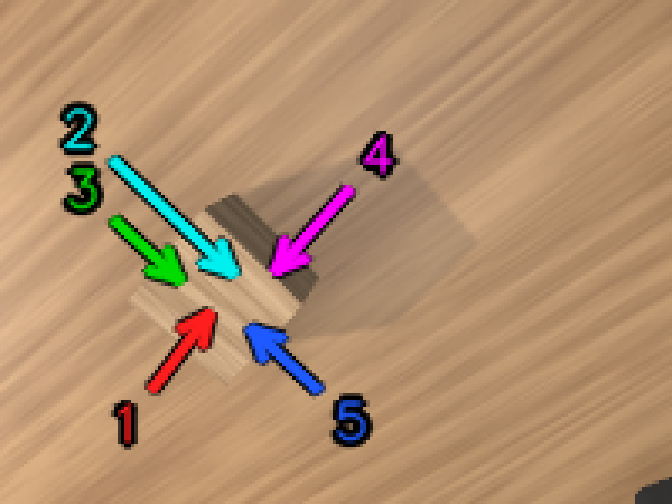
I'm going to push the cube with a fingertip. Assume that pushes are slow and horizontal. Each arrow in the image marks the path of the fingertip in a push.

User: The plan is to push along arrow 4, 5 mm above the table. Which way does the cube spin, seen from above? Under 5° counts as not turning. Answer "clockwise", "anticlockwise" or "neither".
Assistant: clockwise
